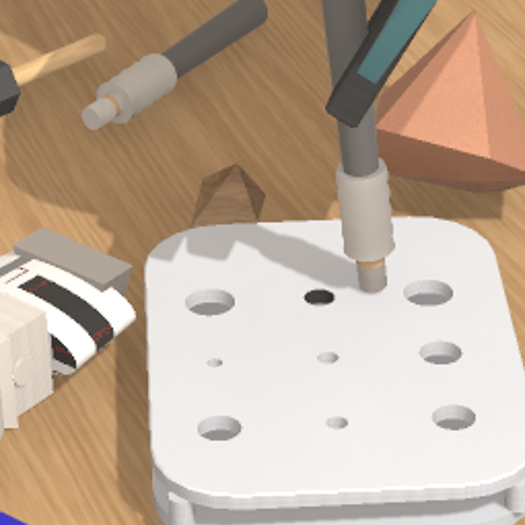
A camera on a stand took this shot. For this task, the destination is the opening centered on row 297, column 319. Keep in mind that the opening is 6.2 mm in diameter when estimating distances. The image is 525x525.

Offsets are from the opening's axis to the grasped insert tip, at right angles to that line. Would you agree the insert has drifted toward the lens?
No
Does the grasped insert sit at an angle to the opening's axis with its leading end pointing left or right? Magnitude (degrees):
right, 6°
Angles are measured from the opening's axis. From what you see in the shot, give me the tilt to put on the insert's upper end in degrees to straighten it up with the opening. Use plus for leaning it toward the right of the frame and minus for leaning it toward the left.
6°
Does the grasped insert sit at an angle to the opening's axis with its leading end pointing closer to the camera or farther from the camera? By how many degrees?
farther, 2°
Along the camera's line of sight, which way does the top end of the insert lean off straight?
Toward the camera
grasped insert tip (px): [373, 285]
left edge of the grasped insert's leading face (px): [359, 286]
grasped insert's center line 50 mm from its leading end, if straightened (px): [375, 70]
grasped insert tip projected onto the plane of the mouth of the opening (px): [373, 288]
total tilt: 6°
